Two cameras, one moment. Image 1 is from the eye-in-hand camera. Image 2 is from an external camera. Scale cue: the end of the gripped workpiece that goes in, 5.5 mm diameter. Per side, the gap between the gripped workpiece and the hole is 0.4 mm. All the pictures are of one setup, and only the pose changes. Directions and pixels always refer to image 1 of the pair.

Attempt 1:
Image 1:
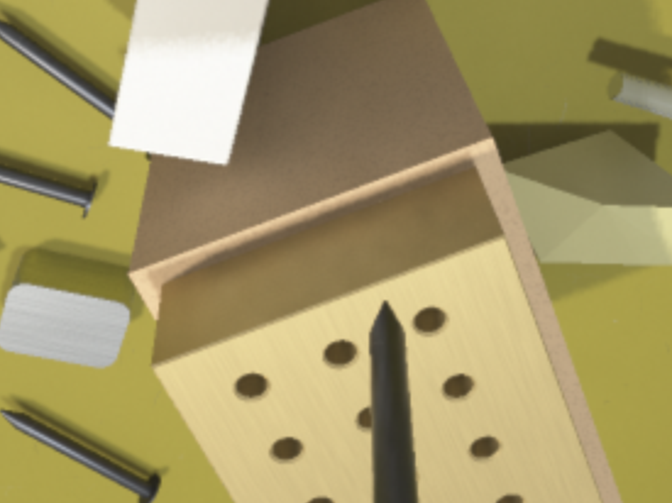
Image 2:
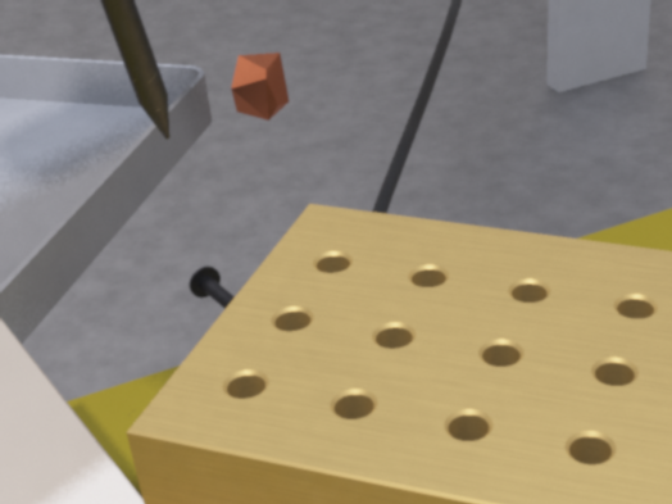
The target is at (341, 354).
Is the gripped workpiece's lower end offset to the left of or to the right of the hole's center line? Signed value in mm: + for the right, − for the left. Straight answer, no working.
9
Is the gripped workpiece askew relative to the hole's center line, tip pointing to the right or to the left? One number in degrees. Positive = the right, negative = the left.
5

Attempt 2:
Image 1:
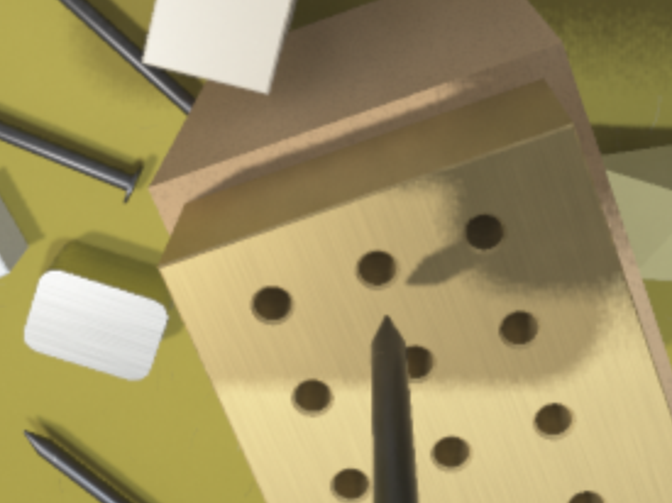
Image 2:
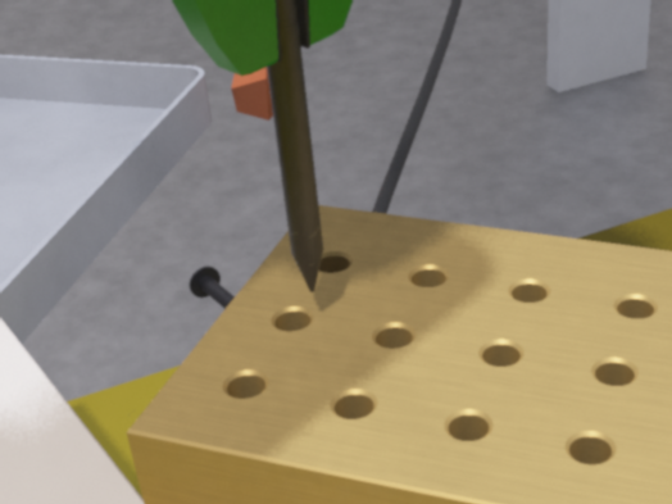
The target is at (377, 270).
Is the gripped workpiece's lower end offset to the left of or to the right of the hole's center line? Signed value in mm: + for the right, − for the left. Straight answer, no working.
1
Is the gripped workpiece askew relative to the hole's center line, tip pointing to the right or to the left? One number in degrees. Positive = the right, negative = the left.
0

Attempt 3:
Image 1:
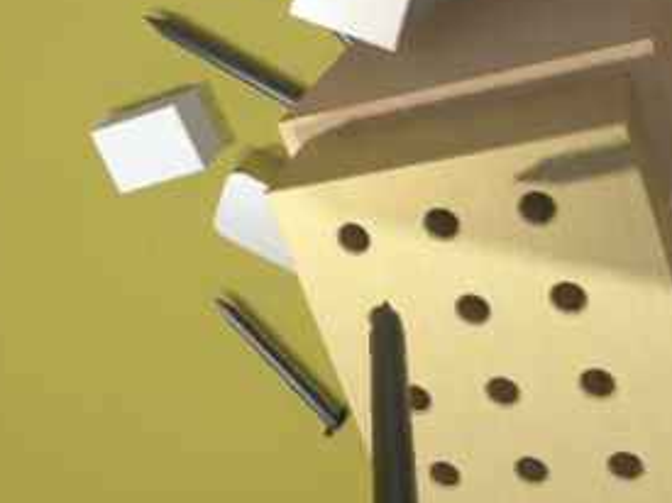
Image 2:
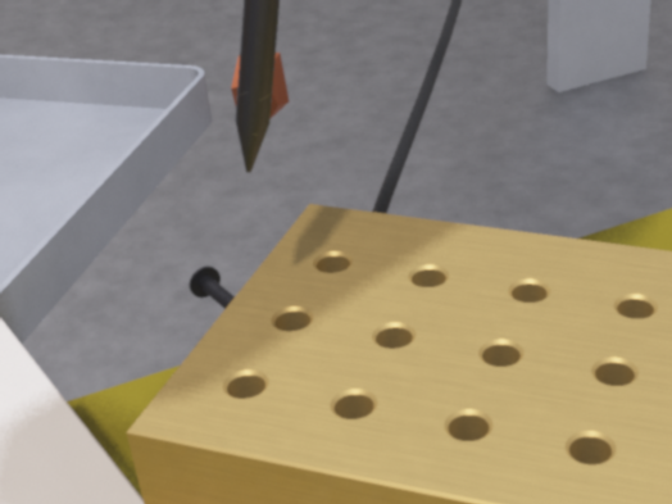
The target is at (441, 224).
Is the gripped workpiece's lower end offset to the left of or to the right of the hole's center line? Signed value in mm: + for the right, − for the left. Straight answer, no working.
-3
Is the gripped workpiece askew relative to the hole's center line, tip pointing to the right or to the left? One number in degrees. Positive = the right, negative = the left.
-16
